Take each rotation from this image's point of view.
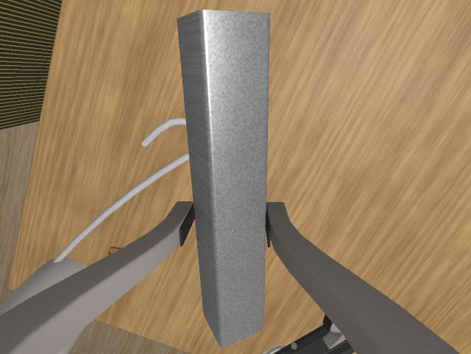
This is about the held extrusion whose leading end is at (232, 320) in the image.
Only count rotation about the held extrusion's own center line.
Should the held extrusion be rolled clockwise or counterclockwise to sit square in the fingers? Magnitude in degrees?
30 degrees clockwise
